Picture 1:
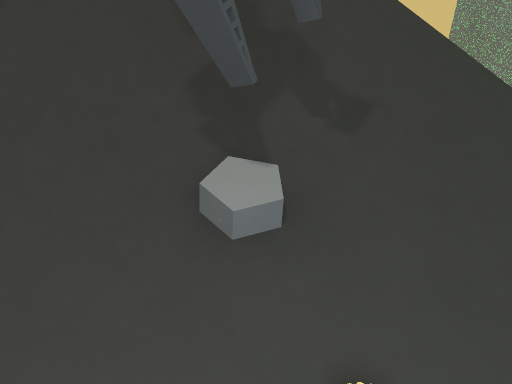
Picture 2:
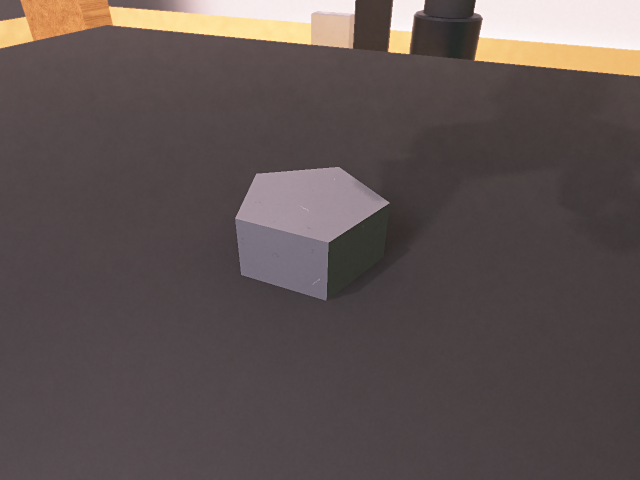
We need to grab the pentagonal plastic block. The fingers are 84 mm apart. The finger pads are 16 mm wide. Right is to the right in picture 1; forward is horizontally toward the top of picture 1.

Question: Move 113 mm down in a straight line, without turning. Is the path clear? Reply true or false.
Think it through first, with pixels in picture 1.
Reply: Path of the gripper's tip: (279, 49) to (269, 191)
Height above the table: 118 mm to 6 mm
After 91 mm, a finger hits the pentagonal plastic block at (228, 205).
Answer: false
